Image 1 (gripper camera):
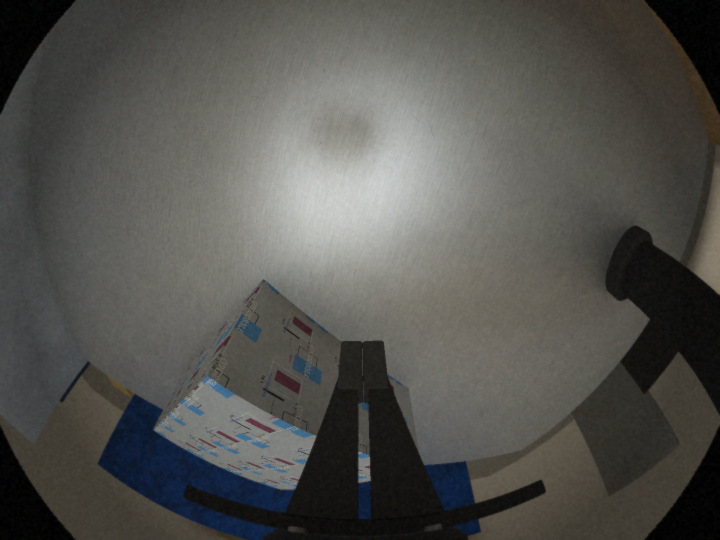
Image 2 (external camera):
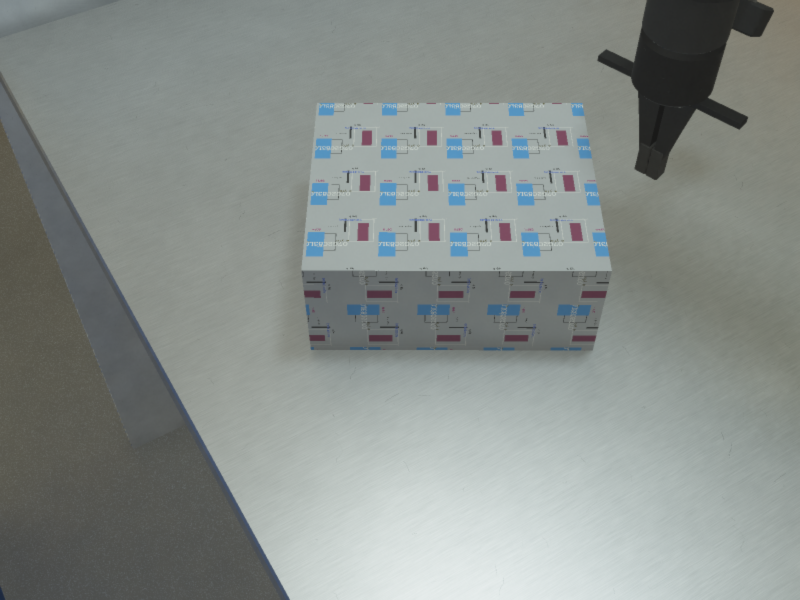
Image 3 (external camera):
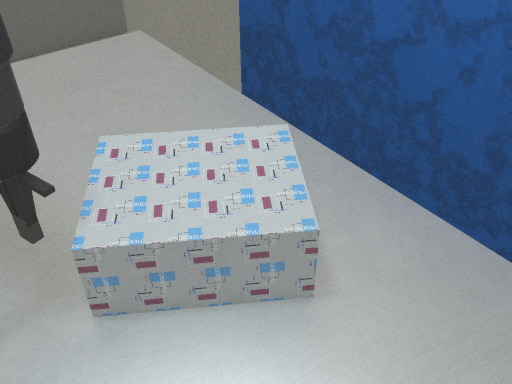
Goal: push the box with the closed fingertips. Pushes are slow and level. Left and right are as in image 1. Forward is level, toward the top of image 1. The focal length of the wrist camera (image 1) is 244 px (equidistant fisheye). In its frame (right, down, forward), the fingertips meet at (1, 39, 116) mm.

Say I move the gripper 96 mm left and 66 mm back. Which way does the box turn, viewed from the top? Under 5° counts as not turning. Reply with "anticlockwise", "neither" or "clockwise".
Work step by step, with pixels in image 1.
The push goes from (362, 349) to (232, 400).
In image 1, it goes mostly left.
The center of mass is at (269, 423). Projected to the push's height, it's at (265, 439).
The push's line passes above the center of mass.
Pushing left, above the center of mass, turns it counterclockwise.
Answer: anticlockwise
